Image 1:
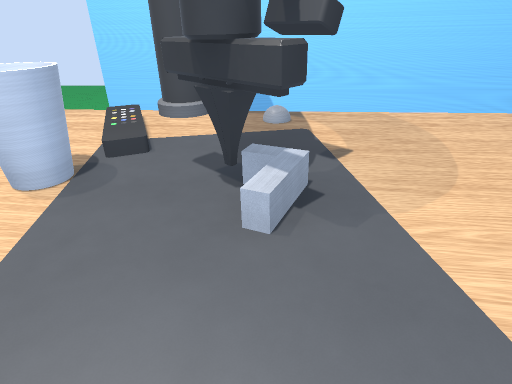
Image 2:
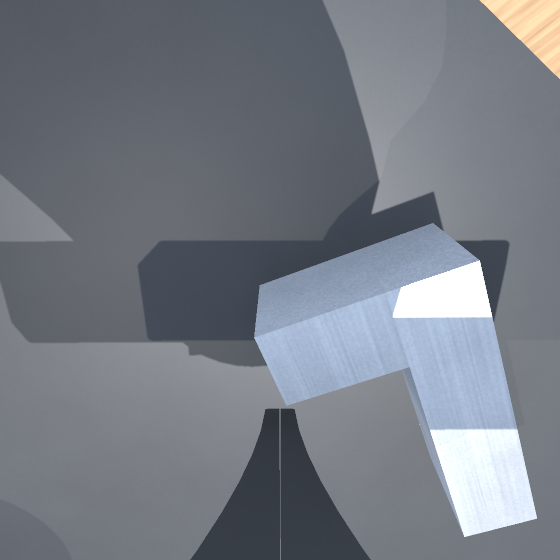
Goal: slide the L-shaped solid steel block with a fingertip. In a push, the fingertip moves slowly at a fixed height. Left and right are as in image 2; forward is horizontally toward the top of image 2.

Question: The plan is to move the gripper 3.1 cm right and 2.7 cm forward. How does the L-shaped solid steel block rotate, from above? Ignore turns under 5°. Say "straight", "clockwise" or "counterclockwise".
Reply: clockwise
